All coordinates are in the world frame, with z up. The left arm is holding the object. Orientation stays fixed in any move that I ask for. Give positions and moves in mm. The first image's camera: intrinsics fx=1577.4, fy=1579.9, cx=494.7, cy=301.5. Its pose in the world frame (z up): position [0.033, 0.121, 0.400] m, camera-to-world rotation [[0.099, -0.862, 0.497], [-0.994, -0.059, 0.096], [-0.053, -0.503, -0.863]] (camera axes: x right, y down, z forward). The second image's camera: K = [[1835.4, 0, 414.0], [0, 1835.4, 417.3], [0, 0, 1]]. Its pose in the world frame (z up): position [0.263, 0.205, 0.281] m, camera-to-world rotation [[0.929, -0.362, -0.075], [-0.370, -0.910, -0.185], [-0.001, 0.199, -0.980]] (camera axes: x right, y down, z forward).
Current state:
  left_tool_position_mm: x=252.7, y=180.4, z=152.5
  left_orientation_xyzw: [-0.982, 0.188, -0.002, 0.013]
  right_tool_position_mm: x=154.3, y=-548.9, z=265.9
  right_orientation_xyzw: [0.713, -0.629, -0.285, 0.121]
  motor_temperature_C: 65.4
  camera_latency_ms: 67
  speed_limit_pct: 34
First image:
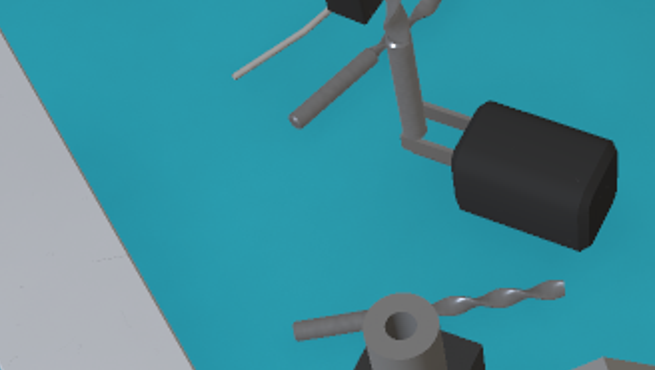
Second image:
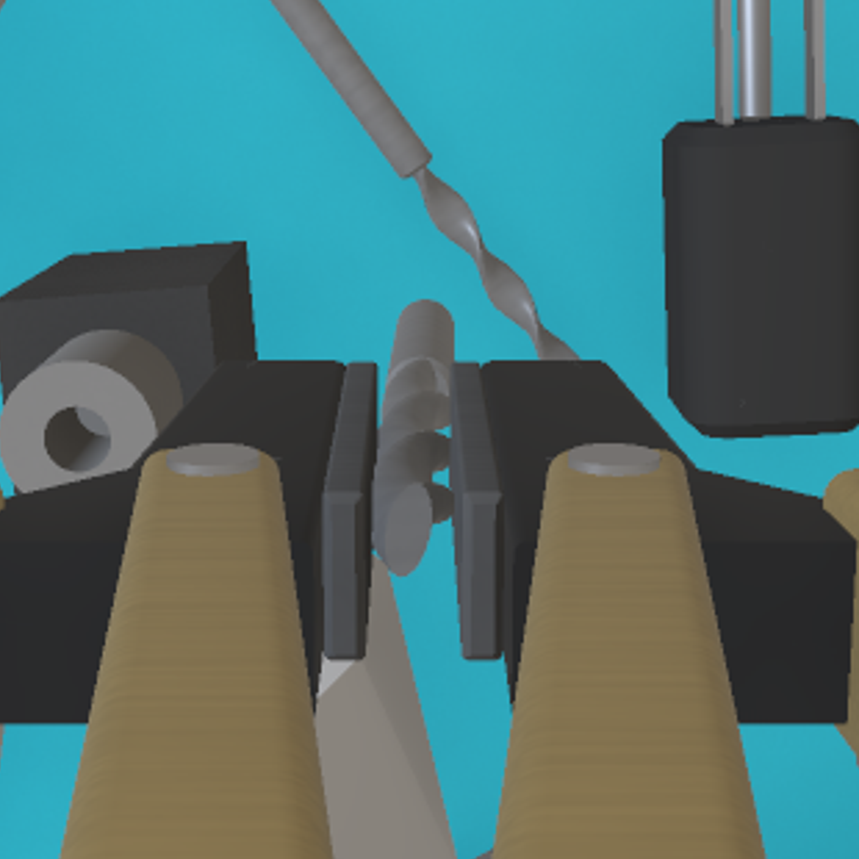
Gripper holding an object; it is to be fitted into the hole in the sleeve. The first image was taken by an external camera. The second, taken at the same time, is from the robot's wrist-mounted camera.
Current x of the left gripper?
252.7 mm
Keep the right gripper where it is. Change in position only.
x=0.0, y=0.0, z=0.0
